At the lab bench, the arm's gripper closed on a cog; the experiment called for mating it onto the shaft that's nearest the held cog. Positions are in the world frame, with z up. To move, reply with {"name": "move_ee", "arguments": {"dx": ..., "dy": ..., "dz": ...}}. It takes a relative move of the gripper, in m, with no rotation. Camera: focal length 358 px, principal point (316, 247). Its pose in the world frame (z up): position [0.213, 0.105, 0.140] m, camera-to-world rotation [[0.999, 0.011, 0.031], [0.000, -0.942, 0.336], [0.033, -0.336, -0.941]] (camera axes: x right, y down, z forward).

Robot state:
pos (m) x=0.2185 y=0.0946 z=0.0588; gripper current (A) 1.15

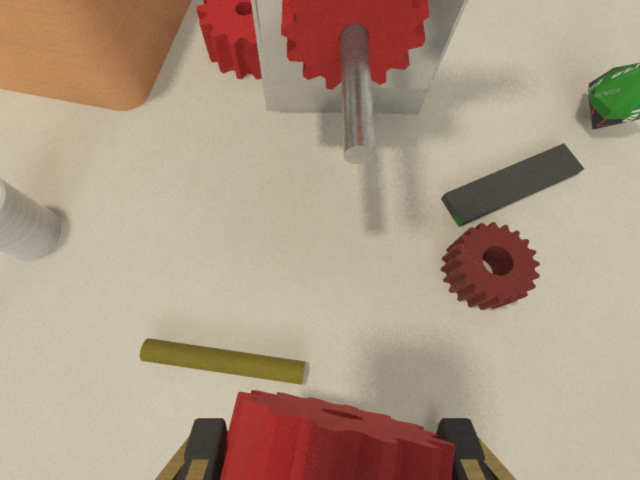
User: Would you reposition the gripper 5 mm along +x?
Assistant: {"name": "move_ee", "arguments": {"dx": 0.0050, "dy": 0.0000, "dz": 0.0000}}

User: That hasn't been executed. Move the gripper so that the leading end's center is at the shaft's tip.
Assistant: {"name": "move_ee", "arguments": {"dx": 0.0060, "dy": 0.0619, "dz": 0.0013}}
